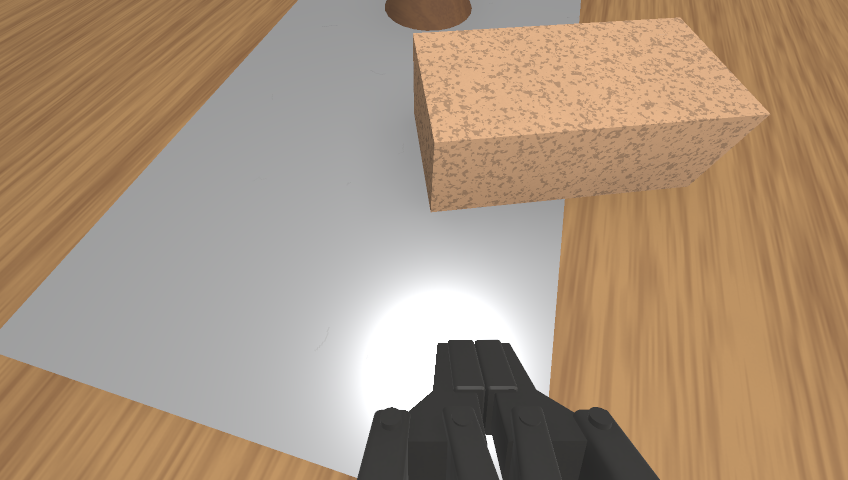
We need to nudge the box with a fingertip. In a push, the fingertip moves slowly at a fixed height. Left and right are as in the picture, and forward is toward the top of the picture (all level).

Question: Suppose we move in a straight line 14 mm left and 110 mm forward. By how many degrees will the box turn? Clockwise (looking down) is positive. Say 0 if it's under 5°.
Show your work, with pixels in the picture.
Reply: The push goes from [472, 360] to [425, 111].
In the picture, it goes mostly up.
The center of mass is at [556, 113]. Projected to the push's height, it's at [559, 108].
The push's line passes left of the center of mass.
Pushing up, left of the center of mass, turns it clockwise.
Answer: 26

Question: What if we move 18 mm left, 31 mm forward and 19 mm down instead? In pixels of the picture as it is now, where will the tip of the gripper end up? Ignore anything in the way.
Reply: [416, 285]

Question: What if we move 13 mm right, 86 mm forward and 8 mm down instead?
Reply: [484, 162]

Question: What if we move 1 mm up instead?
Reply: [472, 360]
